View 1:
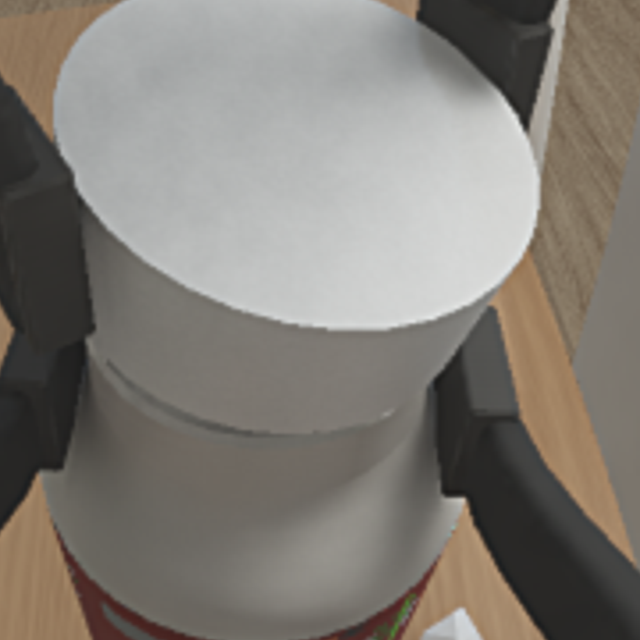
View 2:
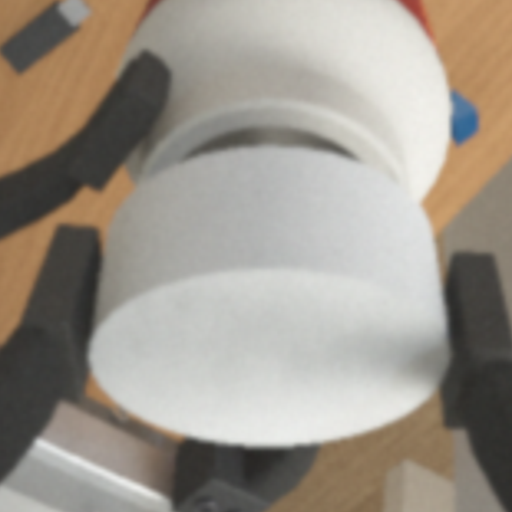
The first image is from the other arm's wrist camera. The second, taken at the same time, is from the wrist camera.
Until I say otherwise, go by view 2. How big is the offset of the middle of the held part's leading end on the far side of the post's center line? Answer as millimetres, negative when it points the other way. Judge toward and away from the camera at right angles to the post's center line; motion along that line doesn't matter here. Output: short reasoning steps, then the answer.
View 2: leading end at (269, 259), post at (272, 223)
View 1: leading end at (267, 240), post at (263, 292)
Let g be the gap along the axis, d the offset away from view 2's camera, and s the offset to the right in view 2
s ≈ -0.1 mm
In view 2 it looks 5.7 mm out along the axis: 0.63 g + 0.78 d = 5.7
In view 1 it looks 6.1 mm out along the axis: 0.7 g - 0.6 d + 0.4 s = 6.1
Solving: g = 8.9 mm, d = 0.1 mm
Answer: 0.1
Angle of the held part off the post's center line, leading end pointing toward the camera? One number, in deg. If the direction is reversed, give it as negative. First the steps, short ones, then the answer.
Leading end at (269, 259)
10 mm back along its center line: (269, 314)
If it were straight, that would be at (266, 305)
The difference has a component of 10.1 px away from the camera
At about 4.88 px/mm, that's 10.1 / 4.88 = 2.1 mm
Its rear end leans asin(2.1 / 10) = 12° that way, so its leading end points toward the camera
Answer: 12
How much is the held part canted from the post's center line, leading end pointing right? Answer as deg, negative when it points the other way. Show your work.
Leading end at (269, 259)
10 mm back along its center line: (269, 314)
If it were straight, that would be at (266, 305)
The difference has a component of 4.5 px right
At about 6.94 px/mm, that's 4.5 / 6.94 = 0.6 mm
Its rear end leans asin(0.6 / 10) = 3° that way, so its leading end points left
Answer: -3
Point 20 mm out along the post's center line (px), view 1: (271, 163)
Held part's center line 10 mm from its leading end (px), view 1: (286, 182)
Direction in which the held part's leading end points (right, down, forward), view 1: [-0.19, 0.58, 0.79]
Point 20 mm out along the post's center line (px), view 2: (266, 310)
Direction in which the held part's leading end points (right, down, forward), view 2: [0.02, -0.77, 0.63]
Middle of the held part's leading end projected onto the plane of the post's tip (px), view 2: (272, 223)
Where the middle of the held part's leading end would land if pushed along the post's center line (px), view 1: (264, 293)
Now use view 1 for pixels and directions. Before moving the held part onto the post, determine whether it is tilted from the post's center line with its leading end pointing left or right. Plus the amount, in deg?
10° left
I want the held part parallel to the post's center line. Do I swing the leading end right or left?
Right
